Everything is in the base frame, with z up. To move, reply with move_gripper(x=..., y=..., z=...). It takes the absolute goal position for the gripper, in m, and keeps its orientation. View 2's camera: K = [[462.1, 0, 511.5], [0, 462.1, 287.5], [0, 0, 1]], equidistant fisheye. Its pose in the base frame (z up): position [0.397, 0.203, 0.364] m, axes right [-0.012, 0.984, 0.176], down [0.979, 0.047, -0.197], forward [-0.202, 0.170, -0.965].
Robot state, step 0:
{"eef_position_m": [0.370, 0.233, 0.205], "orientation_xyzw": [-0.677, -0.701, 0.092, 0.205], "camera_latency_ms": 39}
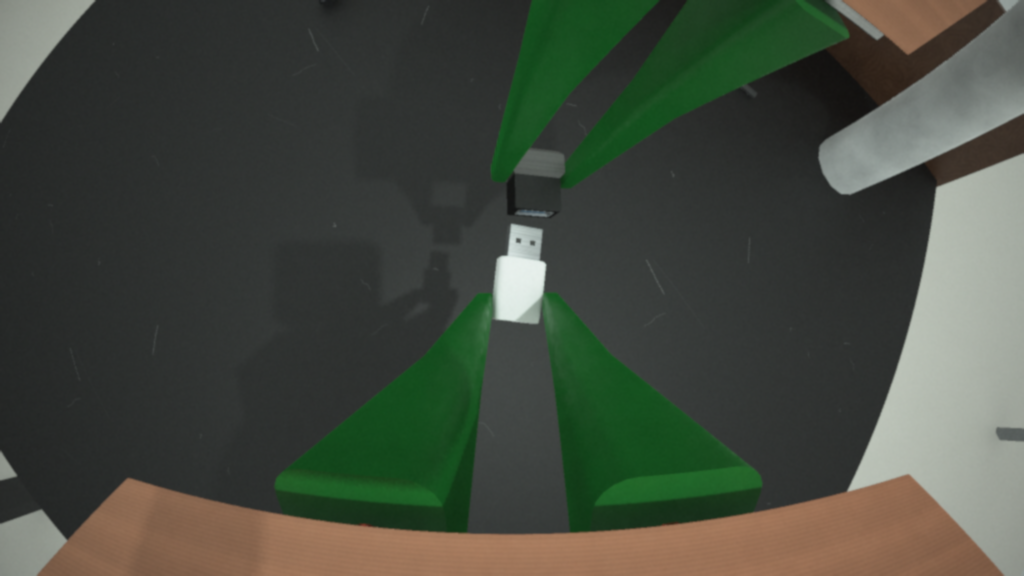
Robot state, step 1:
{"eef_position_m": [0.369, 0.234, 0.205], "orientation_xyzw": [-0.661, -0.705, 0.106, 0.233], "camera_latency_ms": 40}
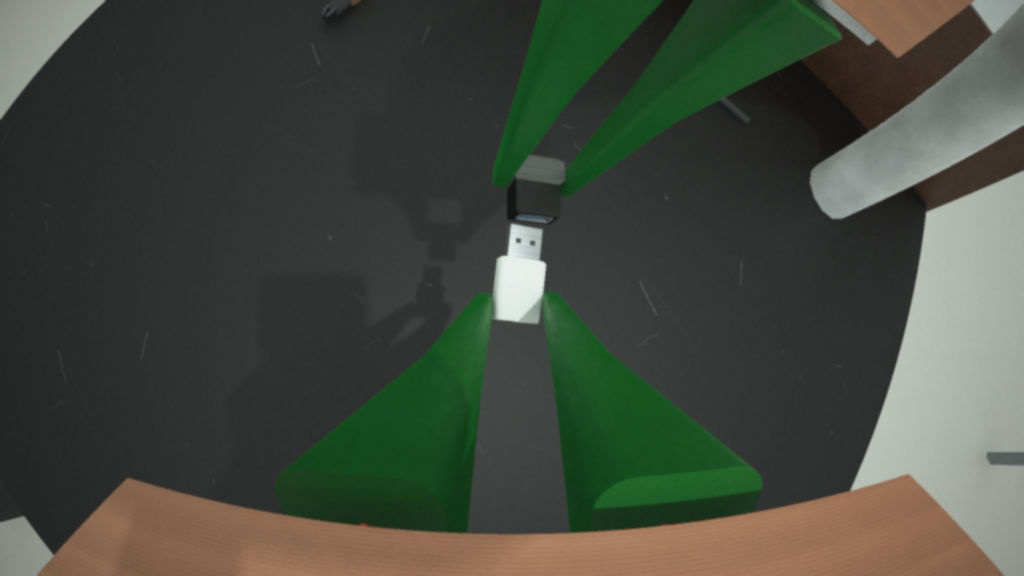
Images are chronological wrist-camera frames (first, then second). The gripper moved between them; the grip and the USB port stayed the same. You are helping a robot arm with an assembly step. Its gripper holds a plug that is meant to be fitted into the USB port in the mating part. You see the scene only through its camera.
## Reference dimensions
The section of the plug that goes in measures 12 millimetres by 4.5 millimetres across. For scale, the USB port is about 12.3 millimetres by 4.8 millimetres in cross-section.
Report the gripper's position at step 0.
[0.370, 0.233, 0.205]

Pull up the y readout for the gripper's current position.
0.234
